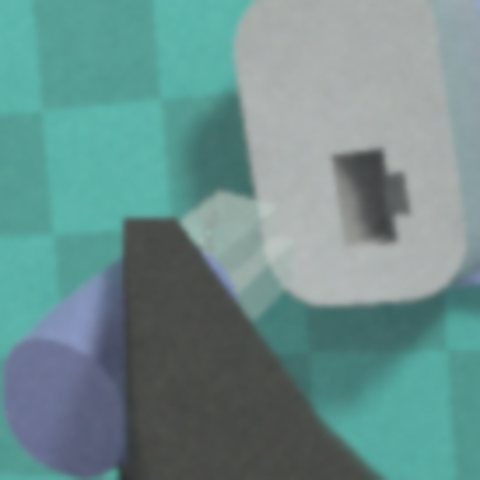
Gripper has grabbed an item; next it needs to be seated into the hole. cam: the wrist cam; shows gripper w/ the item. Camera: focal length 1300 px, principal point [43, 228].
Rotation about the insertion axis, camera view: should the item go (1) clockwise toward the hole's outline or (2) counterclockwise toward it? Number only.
2
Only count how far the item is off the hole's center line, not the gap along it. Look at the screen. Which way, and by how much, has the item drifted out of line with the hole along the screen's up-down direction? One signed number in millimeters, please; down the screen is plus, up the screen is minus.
+2 mm
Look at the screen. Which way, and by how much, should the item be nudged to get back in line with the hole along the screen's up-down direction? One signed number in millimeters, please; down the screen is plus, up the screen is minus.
-2 mm
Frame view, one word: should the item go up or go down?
up
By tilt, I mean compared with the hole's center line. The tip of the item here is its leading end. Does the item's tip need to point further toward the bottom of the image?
Yes
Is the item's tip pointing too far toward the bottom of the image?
No
